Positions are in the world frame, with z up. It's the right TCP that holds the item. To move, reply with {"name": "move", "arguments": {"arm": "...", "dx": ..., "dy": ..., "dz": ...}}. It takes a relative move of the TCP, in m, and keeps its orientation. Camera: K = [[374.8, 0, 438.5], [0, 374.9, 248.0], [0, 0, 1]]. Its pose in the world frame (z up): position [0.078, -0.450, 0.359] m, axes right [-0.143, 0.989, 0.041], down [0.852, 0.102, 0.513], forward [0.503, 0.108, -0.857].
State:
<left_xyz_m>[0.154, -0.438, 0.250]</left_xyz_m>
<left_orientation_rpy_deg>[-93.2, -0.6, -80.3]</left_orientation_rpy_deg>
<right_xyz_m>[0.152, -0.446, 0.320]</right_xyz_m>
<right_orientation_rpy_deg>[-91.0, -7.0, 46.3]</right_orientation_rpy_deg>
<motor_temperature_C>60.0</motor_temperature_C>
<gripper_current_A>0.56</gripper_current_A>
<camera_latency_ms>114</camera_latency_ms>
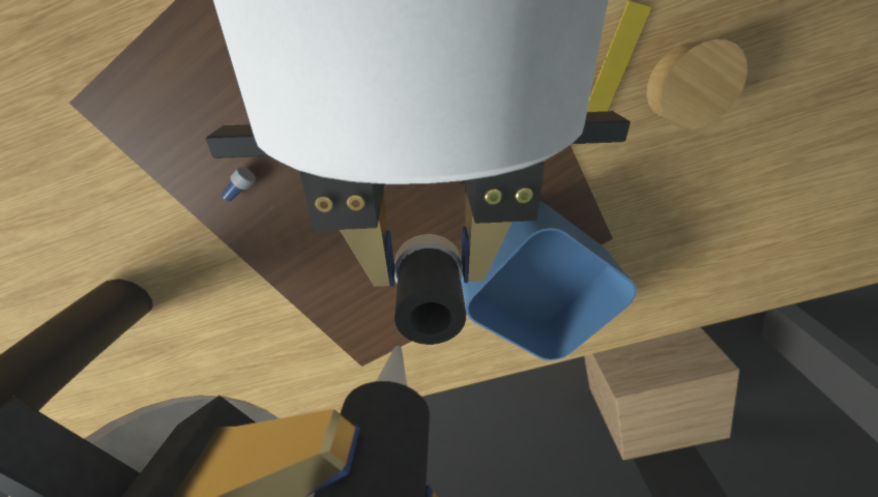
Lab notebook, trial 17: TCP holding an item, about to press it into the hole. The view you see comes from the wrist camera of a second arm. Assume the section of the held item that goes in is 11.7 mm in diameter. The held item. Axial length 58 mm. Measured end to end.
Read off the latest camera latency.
114 ms
